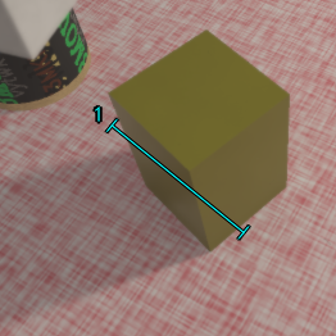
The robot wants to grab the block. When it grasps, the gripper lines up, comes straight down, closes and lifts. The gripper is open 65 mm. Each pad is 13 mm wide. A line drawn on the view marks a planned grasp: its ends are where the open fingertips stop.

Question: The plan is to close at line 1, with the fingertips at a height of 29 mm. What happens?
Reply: It's held firmly, and lifts cleanly.
